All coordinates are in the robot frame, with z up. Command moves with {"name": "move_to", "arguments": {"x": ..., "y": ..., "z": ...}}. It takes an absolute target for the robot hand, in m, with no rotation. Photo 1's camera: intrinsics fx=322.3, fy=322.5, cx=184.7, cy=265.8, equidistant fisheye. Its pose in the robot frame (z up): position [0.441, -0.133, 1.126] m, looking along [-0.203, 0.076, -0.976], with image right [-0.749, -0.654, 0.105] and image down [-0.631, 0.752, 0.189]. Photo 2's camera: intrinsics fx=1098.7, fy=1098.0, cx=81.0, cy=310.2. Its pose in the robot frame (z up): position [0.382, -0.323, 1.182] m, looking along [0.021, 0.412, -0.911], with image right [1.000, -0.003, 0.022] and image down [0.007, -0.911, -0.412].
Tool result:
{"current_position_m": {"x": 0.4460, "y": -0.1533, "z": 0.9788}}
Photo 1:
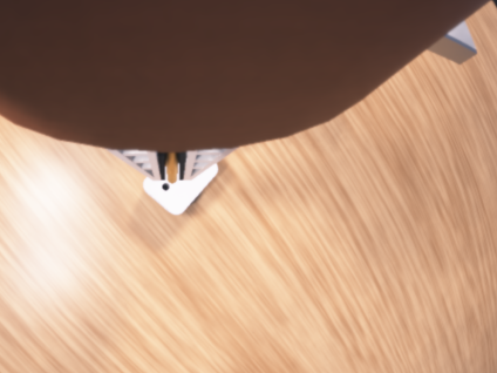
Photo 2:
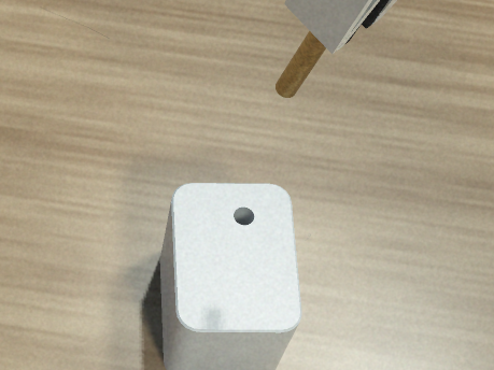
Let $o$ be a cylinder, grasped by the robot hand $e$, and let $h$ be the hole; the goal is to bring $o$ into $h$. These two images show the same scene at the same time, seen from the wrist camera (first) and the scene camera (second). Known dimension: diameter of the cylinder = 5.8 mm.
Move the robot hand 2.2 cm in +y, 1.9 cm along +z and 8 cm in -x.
{"name": "move_to", "arguments": {"x": 0.3660, "y": -0.1313, "z": 0.9978}}
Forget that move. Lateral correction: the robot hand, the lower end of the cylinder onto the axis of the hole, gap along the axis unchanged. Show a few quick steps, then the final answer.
Now at {"x": 0.4460, "y": -0.1533, "z": 0.9788}
Move by {"x": 0.0001, "y": 0.0006, "z": 0.0000}
x: 0.4460 + 0.0001 = 0.4461
y: -0.1533 + 0.0006 = -0.1527
z: 0.9788 + 0.0000 = 0.9788
=> {"name": "move_to", "arguments": {"x": 0.4461, "y": -0.1527, "z": 0.9788}}
